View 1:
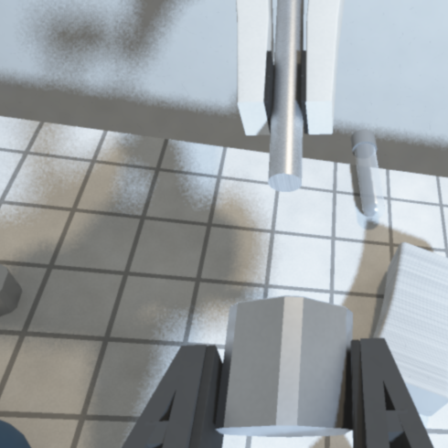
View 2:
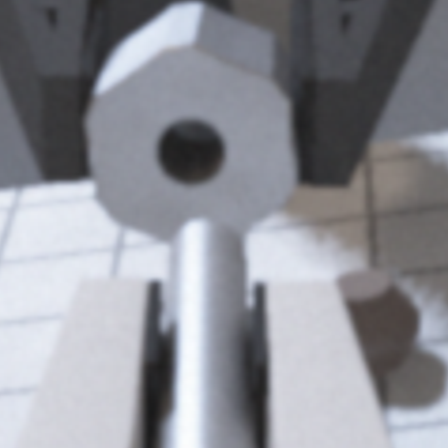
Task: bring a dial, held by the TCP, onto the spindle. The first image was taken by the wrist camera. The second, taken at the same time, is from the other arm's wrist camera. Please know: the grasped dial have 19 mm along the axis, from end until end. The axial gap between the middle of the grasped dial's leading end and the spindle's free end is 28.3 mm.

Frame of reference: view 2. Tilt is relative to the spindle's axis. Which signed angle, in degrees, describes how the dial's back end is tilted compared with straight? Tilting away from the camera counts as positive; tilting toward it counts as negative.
+1.6°
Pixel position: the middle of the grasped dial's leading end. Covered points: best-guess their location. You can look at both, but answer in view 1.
[291, 315]
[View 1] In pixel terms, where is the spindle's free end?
[285, 183]
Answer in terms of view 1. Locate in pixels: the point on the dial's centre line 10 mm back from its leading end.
[287, 373]
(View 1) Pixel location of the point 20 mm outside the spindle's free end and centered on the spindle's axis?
[282, 273]
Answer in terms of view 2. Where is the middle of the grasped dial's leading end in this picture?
[190, 152]
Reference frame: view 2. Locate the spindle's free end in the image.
[207, 257]
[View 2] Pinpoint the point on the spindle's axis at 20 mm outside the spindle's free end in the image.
[208, 181]
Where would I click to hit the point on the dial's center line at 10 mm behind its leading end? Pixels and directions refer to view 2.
[196, 125]
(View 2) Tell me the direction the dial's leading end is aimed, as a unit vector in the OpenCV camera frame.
[-0.05, 0.24, -0.97]
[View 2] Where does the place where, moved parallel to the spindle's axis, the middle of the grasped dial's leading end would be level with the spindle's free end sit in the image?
[186, 255]
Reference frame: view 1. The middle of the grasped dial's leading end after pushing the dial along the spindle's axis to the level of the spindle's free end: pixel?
[294, 182]
